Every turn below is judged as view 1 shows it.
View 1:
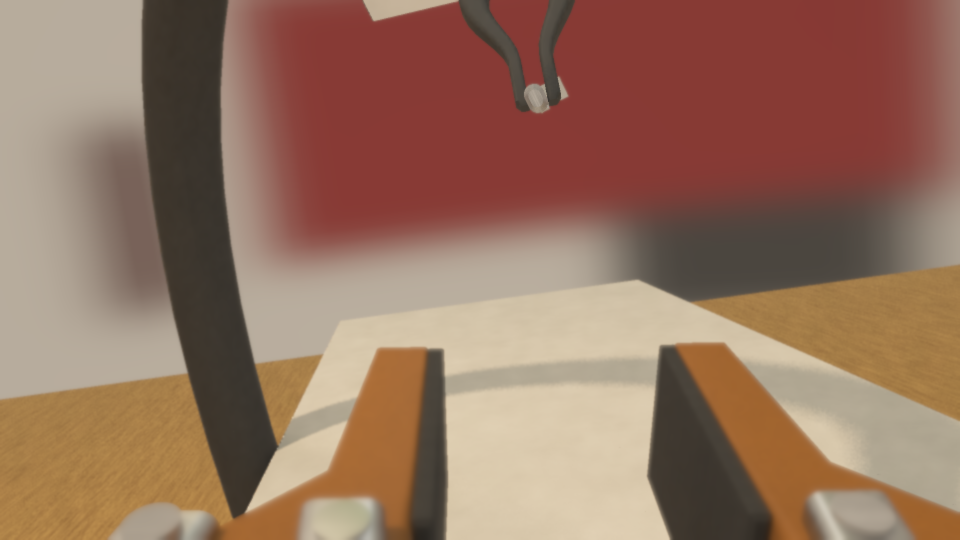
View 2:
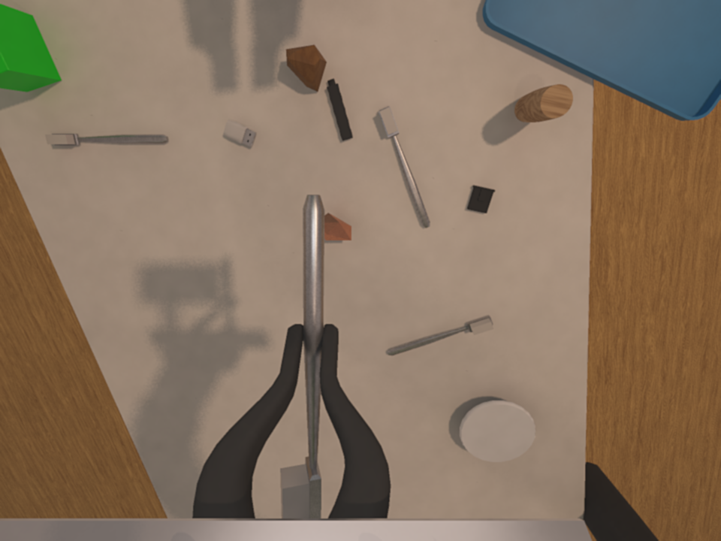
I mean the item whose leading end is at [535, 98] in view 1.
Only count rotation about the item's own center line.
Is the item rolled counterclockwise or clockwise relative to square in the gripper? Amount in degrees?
counterclockwise, 16°
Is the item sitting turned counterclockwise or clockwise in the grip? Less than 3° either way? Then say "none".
counterclockwise
